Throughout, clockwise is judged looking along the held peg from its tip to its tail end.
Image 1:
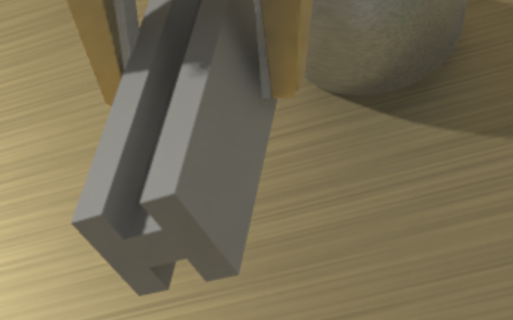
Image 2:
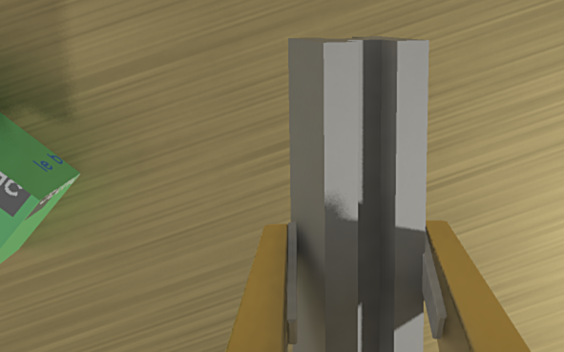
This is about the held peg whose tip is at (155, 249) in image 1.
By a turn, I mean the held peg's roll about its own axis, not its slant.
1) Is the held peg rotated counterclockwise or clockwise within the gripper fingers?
counterclockwise
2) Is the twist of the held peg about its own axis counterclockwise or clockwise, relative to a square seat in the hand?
counterclockwise
